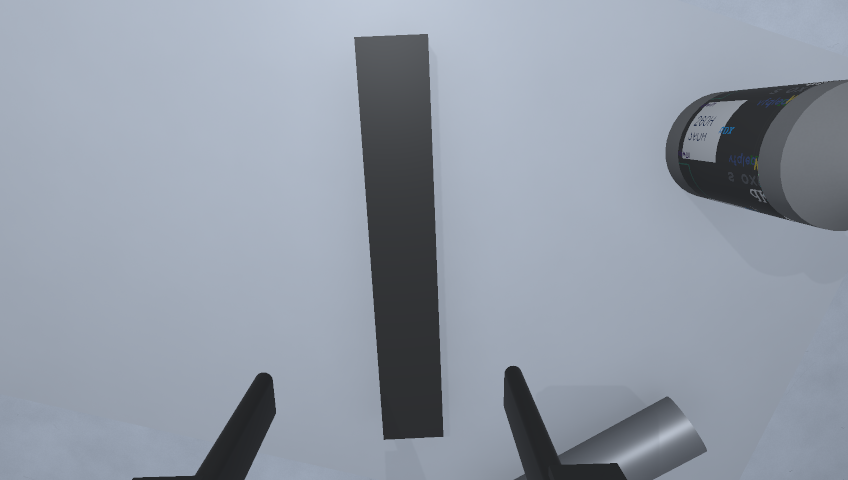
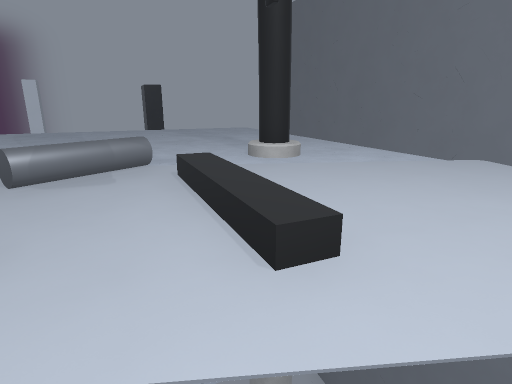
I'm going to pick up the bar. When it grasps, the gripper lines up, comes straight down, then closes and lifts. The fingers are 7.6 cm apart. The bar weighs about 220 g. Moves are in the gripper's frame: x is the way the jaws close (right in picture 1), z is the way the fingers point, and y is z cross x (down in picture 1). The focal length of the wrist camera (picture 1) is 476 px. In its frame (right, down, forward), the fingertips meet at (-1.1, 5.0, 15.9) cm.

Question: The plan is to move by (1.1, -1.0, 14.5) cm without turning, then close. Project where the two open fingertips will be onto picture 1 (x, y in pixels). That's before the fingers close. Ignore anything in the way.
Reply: (357, 251) and (479, 248)

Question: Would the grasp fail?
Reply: No.

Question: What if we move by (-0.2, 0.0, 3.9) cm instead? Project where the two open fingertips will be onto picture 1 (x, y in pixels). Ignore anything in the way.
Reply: (295, 342) and (480, 337)

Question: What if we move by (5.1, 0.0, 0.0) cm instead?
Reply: (429, 390) and (655, 383)

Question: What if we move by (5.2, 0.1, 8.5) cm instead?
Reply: (424, 300) and (573, 296)

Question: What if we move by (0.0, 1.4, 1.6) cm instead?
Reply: (291, 404) and (494, 398)
